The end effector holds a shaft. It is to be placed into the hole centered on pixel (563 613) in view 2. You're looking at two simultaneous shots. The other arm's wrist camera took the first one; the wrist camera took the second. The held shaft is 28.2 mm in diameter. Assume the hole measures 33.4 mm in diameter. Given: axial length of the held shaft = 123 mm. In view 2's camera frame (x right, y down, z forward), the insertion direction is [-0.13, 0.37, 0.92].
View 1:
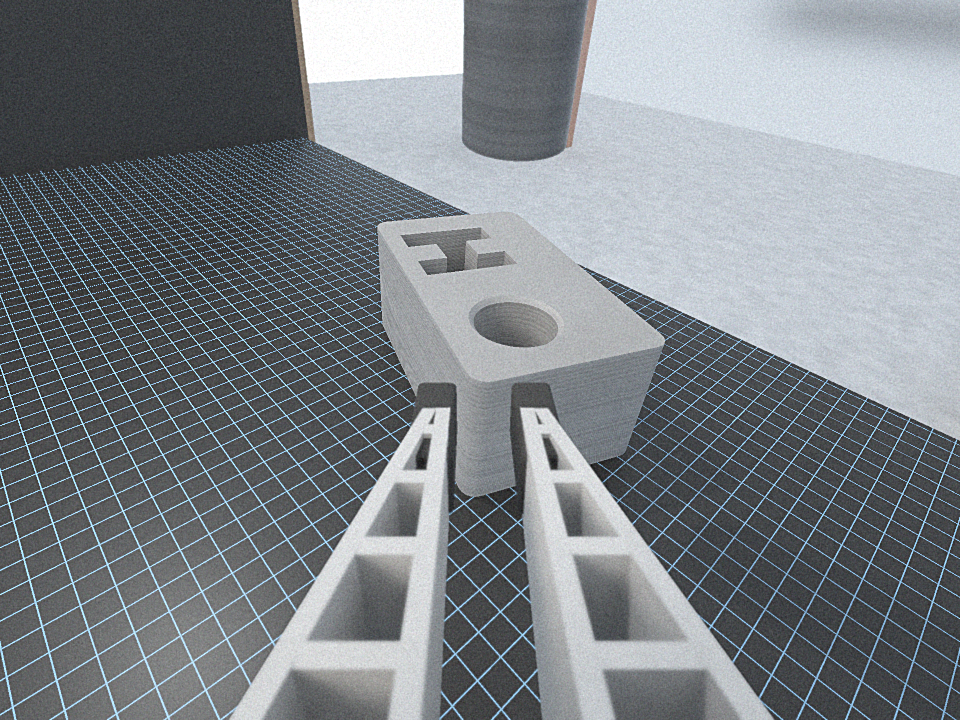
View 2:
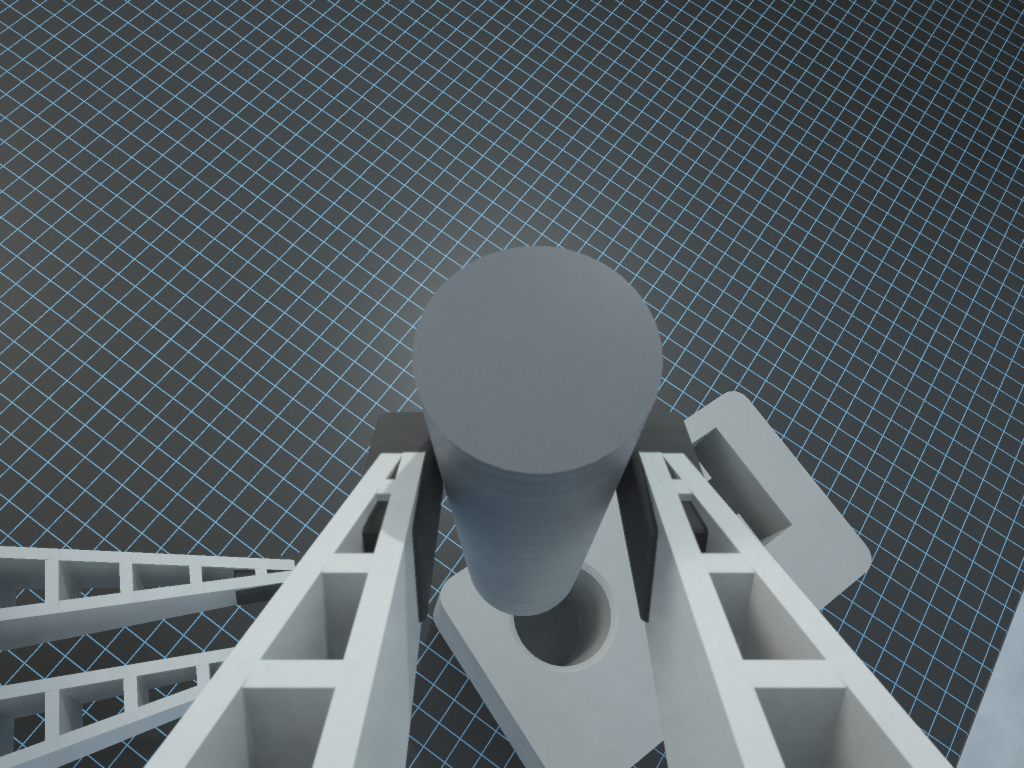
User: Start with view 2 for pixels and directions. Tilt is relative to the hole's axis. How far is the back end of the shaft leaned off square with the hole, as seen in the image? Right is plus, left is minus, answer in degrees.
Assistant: -7°
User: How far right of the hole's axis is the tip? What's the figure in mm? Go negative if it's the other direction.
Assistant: -23.6
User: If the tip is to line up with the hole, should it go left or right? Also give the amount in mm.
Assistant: right, 23.6 mm
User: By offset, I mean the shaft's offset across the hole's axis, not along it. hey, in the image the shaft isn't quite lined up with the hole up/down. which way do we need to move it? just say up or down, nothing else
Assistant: down
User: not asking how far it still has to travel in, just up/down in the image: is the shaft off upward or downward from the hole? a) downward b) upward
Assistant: b
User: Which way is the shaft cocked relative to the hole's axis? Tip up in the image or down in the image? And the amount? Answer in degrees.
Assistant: down, 1°
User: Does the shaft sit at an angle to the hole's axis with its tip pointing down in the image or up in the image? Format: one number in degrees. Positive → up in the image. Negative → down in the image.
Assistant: -1
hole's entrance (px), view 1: [516, 319]
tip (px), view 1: [514, 139]
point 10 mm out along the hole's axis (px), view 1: [519, 297]
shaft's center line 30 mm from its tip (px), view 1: [525, 4]
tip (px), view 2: [523, 558]
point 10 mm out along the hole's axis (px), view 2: [569, 609]
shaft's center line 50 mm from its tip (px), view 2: [526, 510]
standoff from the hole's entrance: 70.3 mm
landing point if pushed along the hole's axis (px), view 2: [493, 595]
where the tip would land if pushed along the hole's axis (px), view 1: [491, 351]
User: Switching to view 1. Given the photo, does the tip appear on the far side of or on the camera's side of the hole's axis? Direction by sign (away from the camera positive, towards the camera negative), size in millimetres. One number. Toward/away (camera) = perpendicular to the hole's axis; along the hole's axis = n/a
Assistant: -22.9
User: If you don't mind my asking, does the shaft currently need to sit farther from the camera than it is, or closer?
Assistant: farther
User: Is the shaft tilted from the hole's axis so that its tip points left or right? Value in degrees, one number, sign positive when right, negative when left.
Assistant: +1
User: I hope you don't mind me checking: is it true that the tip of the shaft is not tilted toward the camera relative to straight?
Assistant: Yes
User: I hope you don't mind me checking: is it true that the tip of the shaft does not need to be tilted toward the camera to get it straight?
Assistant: No
